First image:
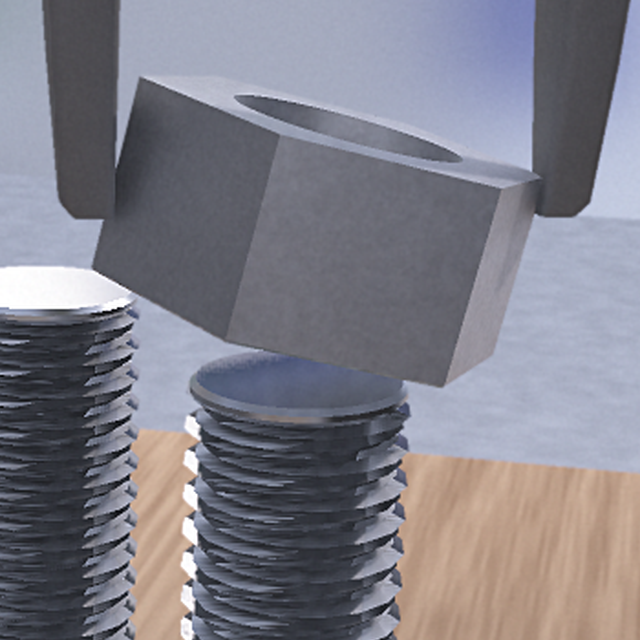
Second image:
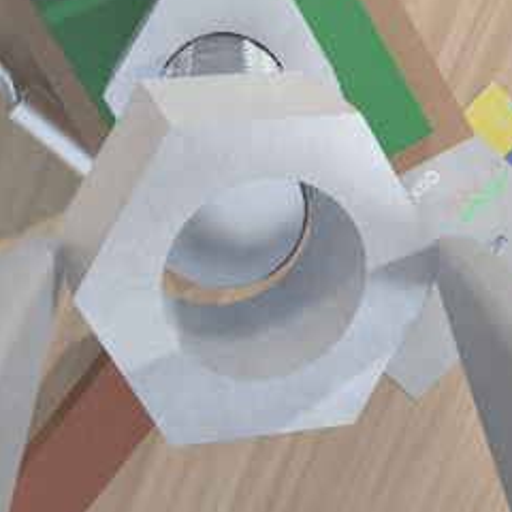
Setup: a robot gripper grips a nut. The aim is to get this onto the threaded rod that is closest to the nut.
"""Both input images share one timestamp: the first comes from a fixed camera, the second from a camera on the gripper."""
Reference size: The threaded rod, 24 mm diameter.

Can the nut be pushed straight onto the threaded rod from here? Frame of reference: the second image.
No. Swing the nut's tail end 13° left, pivoting on its leading end. Move the nut 1.8 mm to the far side. Then push it straight on.
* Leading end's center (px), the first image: (297, 315)
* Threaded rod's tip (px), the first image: (299, 378)
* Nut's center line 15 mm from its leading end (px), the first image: (335, 178)
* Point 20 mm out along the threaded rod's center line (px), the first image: (306, 190)
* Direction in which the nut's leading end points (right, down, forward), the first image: [-0.27, 0.95, 0.19]
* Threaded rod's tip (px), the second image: (224, 211)
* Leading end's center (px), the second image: (224, 216)
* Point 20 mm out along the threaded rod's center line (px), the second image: (225, 272)
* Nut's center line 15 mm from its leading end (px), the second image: (253, 261)
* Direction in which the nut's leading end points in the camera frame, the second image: [-0.23, -0.16, 0.96]
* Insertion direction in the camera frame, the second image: [0.00, -0.16, 0.99]
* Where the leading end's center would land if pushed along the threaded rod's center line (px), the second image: (224, 199)
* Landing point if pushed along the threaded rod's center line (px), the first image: (295, 373)
